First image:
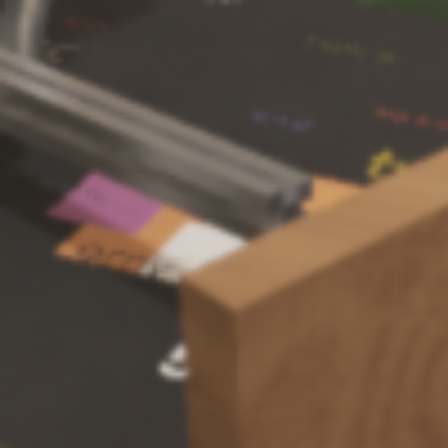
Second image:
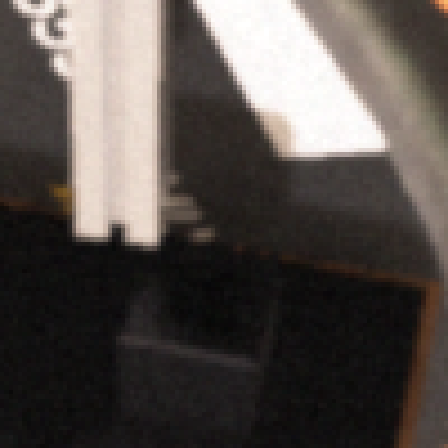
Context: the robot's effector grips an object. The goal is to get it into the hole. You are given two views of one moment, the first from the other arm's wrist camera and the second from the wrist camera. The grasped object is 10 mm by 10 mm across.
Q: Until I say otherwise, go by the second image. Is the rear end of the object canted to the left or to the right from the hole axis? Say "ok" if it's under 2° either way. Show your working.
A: Tip at (123, 209)
30 mm back along its center line: (121, 45)
If it were straight, that would be at (125, 59)
The difference has a component of 5.0 px to the left
At about 8.79 px/mm, that's 5.0 / 8.79 = 0.6 mm
Its rear end leans asin(0.6 / 30) = 1° that way, so its tip points to the right
=> ok
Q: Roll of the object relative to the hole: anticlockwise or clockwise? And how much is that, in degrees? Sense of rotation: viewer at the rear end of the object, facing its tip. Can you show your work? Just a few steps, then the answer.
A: Across its tip, its midline runs from (84, 204) to (163, 213)
Matched to the hole, that would run from (84, 201) to (162, 216)
So it's rolled about 5° anticlockwise
=> 5° anticlockwise
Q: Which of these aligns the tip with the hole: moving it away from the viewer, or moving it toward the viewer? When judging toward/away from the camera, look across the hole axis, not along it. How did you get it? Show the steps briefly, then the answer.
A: The second image: tip at (123, 209), hole at (202, 296)
The first image: tip at (291, 215), hole at (402, 216)
Let g be the gap along the axis, d the offset away from the second image's camera, and s the offset to the right in the second image
s ≈ -10.4 mm
In the second image it looks 10.3 mm out along the axis: 0.53 g + 0.85 d + 0.03 s = 10.3
In the first image it looks 15.7 mm out along the axis: 0.8 g - 0.28 d - 0.53 s = 15.7
Solving: g = 14.0 mm, d = 3.7 mm
=> toward
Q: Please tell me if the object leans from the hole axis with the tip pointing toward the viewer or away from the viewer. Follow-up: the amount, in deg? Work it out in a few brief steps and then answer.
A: Tip at (123, 209)
30 mm back along its center line: (121, 45)
If it were straight, that would be at (125, 59)
The difference has a component of 15.1 px away from the viewer
At about 6.77 px/mm, that's 15.1 / 6.77 = 2.2 mm
Its rear end leans asin(2.2 / 30) = 4° that way, so its tip points toward the viewer
=> 4° toward
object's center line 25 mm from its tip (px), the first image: (187, 170)
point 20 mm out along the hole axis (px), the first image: (316, 171)
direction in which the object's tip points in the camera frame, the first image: [0.76, 0.34, -0.55]
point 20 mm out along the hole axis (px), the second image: (208, 209)
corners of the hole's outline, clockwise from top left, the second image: (172, 255), (250, 271), (233, 336), (153, 320)
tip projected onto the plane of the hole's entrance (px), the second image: (123, 269)
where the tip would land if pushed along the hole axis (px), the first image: (352, 249)
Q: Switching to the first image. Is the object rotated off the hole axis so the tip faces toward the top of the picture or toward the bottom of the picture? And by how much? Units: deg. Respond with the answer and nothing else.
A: 4° up
